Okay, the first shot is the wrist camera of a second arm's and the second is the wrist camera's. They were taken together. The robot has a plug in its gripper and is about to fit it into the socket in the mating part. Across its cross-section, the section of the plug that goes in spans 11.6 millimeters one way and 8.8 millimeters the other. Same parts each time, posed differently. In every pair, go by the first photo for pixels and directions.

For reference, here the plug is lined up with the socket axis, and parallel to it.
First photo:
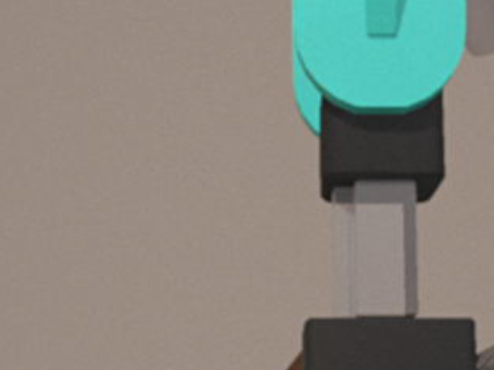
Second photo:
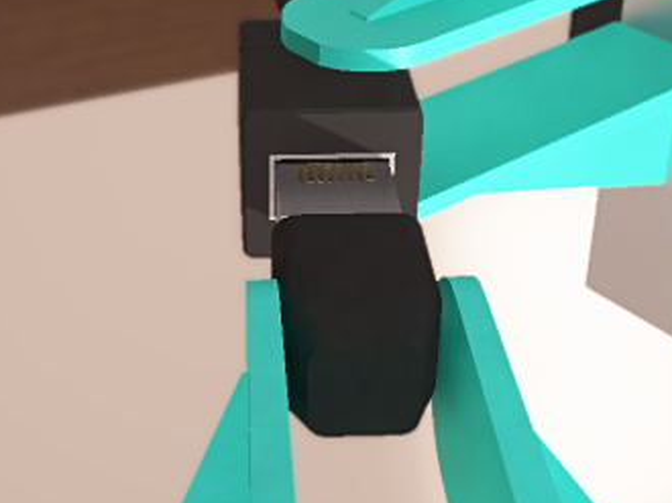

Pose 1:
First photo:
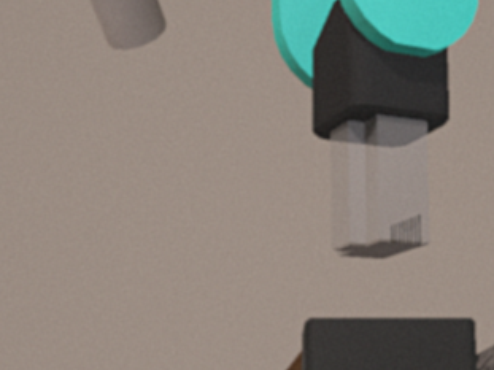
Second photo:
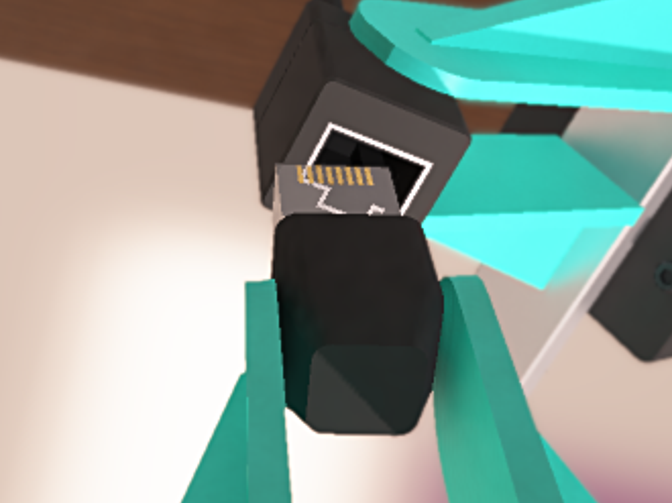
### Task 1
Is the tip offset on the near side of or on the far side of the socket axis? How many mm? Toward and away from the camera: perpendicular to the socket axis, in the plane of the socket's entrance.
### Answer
6 mm to the far side
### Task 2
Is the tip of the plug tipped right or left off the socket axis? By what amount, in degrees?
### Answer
0°
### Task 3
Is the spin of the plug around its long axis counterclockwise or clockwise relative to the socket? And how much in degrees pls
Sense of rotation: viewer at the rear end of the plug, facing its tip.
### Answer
22° counterclockwise
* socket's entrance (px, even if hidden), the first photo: (382, 325)

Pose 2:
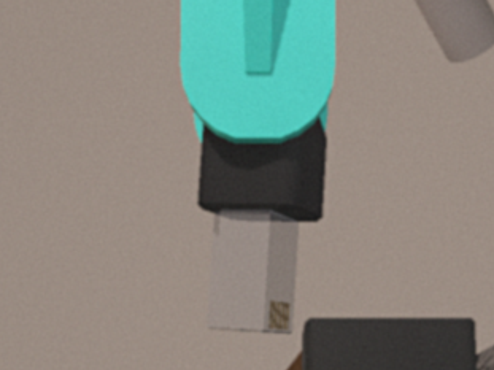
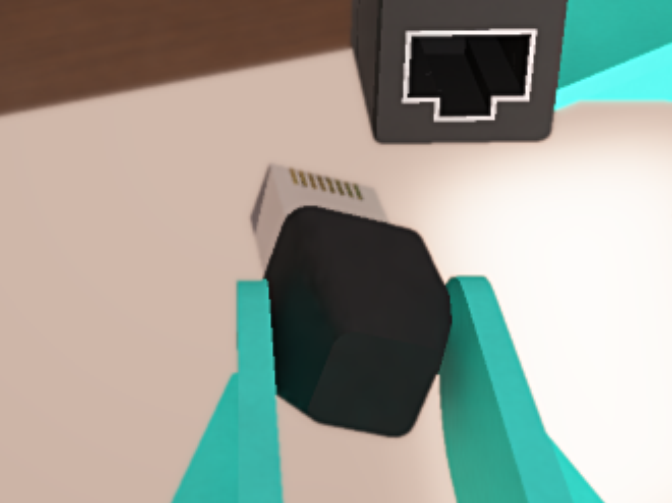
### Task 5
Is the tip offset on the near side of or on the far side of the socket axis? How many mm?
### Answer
15 mm to the far side
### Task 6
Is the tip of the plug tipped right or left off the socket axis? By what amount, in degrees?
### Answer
4° left
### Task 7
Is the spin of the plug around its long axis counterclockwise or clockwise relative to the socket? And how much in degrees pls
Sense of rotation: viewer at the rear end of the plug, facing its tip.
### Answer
18° clockwise
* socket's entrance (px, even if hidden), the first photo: (382, 325)

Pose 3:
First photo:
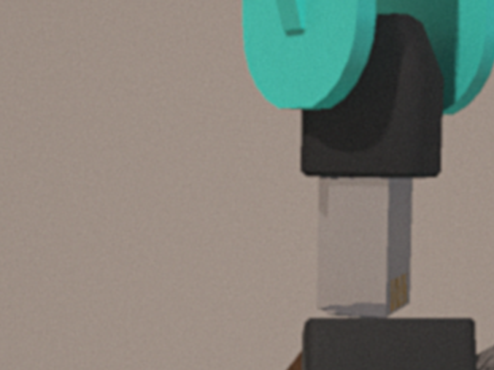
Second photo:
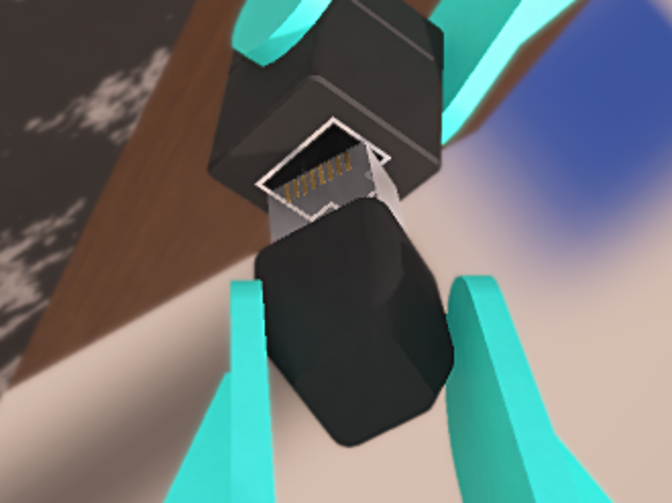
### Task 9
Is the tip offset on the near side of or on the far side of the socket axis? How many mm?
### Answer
0 mm
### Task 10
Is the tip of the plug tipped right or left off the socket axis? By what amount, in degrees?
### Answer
2° left
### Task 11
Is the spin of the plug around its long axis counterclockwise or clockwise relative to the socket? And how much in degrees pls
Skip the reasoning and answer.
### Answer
20° clockwise
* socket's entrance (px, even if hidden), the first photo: (382, 325)

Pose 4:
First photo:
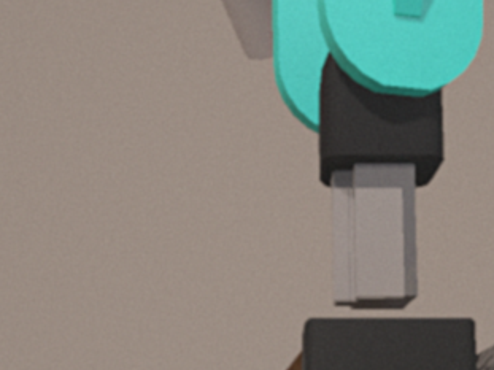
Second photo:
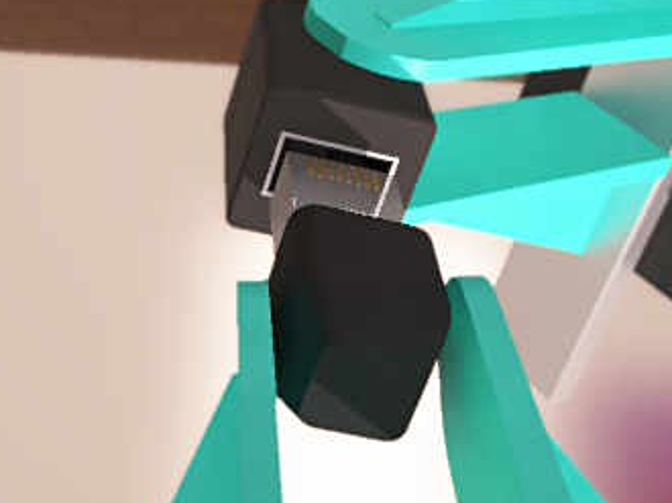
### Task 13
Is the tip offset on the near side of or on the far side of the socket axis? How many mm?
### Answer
0 mm
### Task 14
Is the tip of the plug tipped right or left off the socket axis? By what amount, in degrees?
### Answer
0°
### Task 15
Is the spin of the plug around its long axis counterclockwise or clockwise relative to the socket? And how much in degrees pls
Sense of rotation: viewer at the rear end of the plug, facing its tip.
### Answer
0°
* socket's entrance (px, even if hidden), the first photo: (382, 325)
